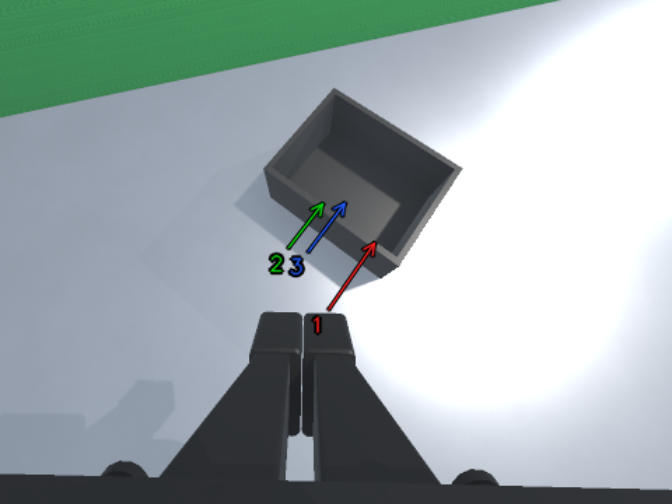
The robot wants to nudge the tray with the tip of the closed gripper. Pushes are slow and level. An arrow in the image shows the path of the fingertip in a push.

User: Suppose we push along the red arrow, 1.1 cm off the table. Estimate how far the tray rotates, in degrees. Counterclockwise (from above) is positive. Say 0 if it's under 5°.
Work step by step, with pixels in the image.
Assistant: The push goes from [328, 309] to [374, 243].
In the image, it goes mostly up.
The center of mass is at [356, 186]. Projected to the push's height, it's at [354, 192].
The push's line passes right of the center of mass.
Pushing up, right of the center of mass, turns it counterclockwise.
Answer: 18
